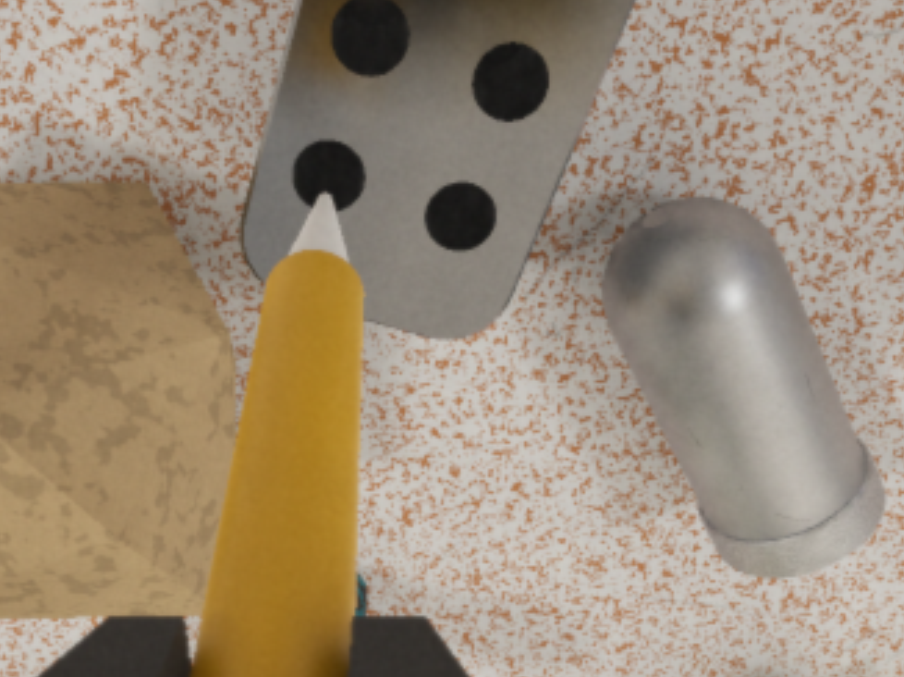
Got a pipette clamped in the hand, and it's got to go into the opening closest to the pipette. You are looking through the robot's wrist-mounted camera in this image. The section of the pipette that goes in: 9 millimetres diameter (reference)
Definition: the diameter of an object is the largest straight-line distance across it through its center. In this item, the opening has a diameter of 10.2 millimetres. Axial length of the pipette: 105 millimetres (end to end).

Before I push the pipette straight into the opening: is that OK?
Yes. It's lined up and straight, so guide it straight in.
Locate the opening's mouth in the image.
[328, 176]
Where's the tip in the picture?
[325, 199]
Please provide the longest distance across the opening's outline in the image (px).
74 px
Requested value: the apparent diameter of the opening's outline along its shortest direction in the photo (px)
71 px
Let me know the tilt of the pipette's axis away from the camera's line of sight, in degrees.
21°
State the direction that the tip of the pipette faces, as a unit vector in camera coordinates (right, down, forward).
[0.00, -0.58, 0.82]
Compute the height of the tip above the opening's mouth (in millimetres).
7.5 mm
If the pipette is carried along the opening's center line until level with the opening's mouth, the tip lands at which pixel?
[327, 180]
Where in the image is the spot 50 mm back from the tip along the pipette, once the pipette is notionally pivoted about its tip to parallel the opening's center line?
[304, 388]
